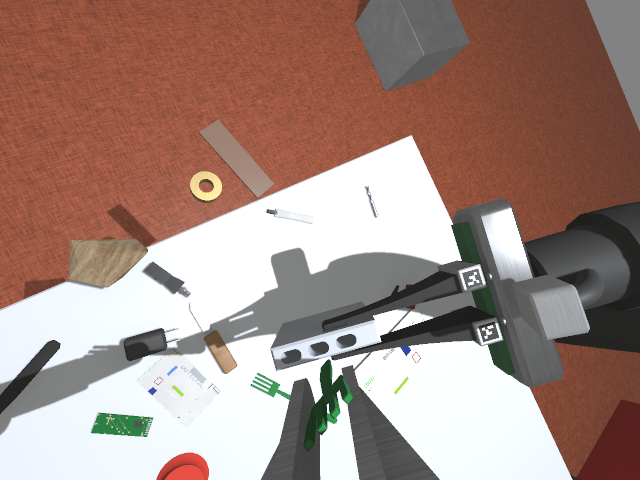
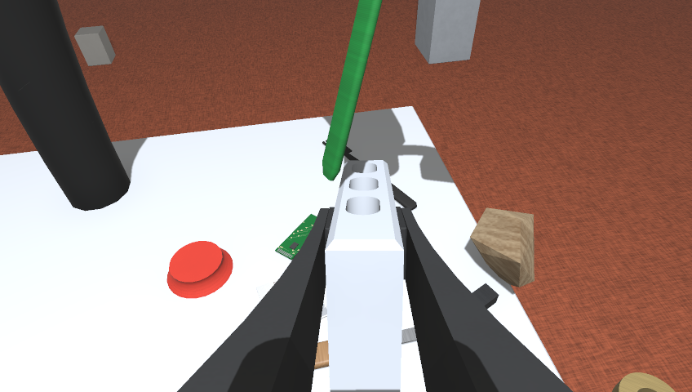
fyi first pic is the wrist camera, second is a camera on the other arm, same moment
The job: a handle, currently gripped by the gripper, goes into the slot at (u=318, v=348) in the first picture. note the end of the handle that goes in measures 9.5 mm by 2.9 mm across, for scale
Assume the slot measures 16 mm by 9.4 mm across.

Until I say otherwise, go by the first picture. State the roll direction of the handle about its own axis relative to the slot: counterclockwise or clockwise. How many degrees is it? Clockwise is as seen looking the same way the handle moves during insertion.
31 degrees counterclockwise
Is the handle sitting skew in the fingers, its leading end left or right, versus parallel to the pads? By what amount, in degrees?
4 degrees left
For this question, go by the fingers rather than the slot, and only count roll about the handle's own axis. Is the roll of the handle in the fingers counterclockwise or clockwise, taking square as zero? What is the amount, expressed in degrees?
32 degrees counterclockwise
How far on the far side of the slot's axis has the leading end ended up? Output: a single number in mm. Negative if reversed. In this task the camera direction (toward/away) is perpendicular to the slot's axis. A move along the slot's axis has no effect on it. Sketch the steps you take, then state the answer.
The first picture: leading end at [325, 364], slot at [318, 348]
The second picture: leading end at [328, 177], slot at [363, 183]
Let g be the gap along the axis, d the offset away from the first picture's camera, and s the offset to the right in the first picture
s ≈ 5.2 mm
In the first picture it looks 10.5 mm out along the axis: 0.32 g + 0.95 d - 0.03 s = 10.5
In the second picture it looks 2.0 mm out along the axis: 0.96 g + 0.08 d - 0.27 s = 2.0
Solving: g = 2.7 mm, d = 10.3 mm
=> 10.3
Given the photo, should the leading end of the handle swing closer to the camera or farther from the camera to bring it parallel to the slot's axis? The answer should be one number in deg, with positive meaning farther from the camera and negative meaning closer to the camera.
-15
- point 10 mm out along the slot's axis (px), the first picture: [318, 353]
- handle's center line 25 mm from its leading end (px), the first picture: [325, 368]
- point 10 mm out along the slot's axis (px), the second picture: [363, 153]
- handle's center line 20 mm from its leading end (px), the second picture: [342, 117]
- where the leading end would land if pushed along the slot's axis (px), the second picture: [328, 185]
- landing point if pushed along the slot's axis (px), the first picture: [325, 362]
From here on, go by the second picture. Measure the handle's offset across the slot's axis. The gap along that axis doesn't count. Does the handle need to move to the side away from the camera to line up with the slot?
Yes
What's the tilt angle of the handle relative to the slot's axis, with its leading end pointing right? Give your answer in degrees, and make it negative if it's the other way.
-15
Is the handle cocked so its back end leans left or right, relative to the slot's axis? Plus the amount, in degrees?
15 degrees right
